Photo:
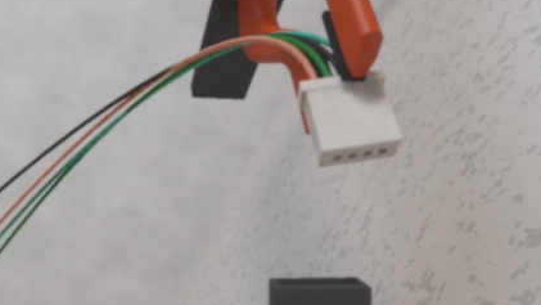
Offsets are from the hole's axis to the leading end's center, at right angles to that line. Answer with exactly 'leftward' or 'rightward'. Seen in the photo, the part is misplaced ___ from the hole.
rightward
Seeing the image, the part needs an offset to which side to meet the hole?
The left
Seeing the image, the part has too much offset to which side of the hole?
The right
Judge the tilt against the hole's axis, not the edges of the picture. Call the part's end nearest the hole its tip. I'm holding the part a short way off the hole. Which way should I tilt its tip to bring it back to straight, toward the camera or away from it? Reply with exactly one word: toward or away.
away
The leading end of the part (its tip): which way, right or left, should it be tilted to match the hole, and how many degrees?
Left, 14.1°
